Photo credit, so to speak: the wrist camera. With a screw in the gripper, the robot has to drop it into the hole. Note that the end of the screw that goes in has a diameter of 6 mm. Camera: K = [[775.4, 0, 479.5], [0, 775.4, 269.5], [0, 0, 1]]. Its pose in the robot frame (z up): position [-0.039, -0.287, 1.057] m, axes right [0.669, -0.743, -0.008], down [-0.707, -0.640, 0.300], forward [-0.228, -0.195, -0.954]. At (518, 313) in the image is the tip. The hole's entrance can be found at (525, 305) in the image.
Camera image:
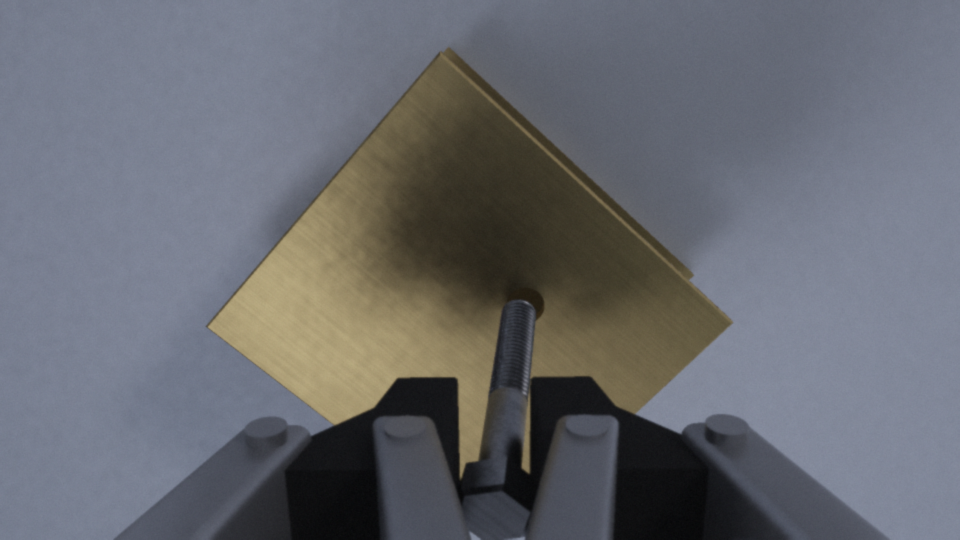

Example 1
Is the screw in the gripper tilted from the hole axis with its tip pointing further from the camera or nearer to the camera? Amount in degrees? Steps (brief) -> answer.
Tip at (518, 313)
30 mm back along its center line: (503, 435)
If it were straight, that would be at (527, 392)
The difference has a component of 43.1 px further from the camera
At about 6.63 px/mm, that's 43.1 / 6.63 = 6.5 mm
Its tail end leans asin(6.5 / 30) = 13° that way, so its tip points nearer to the camera
=> nearer, 13 degrees
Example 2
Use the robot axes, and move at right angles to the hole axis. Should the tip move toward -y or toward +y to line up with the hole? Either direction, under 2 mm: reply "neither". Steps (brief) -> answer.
Move to the right ≈ 1.3 mm, along [0.76, -0.65, 0.00]
Move further from the camera ≈ 0.1 mm, along [-0.65, -0.76, 0.00]
y: 1.3 × -0.65 + 0.1 × -0.76 = -0.9 mm
=> neither
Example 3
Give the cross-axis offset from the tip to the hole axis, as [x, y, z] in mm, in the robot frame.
[0.9, -0.9, 0.0]
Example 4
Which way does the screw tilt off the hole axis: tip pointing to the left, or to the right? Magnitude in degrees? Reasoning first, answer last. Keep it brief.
Tip at (518, 313)
30 mm back along its center line: (503, 435)
If it were straight, that would be at (527, 392)
The difference has a component of 30.0 px to the left
At about 7.37 px/mm, that's 30.0 / 7.37 = 4.1 mm
Its tail end leans asin(4.1 / 30) = 8° that way, so its tip points to the right
=> right, 8 degrees
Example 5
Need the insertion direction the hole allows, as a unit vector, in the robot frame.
[0.00, 0.00, -1.00]
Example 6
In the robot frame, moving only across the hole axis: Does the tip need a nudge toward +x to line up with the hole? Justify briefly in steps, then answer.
Move to the right ≈ 1.3 mm, along [0.76, -0.65, 0.00]
Move further from the camera ≈ 0.1 mm, along [-0.65, -0.76, 0.00]
x: 1.3 × 0.76 + 0.1 × -0.65 = 0.9 mm
=> yes
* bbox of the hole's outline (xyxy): [506, 287, 544, 323]
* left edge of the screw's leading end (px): (502, 313)
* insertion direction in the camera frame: [0.01, -0.30, 0.95]
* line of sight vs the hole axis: 20 degrees
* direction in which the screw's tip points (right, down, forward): [0.11, -0.51, 0.85]
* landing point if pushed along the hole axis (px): (518, 306)
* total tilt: 15 degrees
